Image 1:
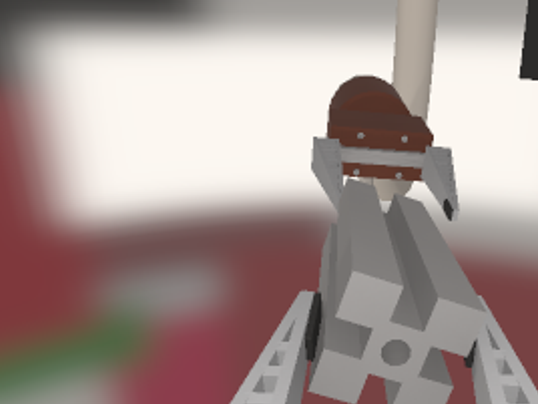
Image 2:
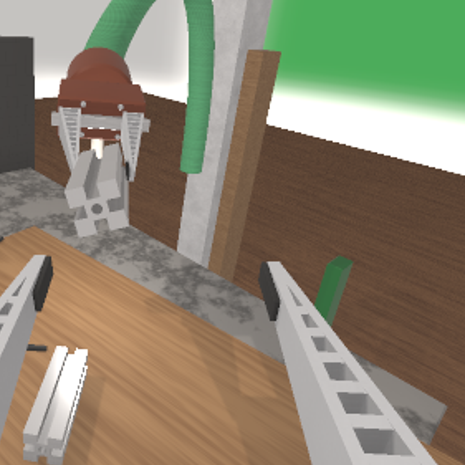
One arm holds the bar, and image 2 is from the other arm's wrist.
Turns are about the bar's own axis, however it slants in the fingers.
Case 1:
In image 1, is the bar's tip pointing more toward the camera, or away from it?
Away
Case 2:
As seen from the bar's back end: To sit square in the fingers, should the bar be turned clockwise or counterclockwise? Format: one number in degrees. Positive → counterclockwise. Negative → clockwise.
19
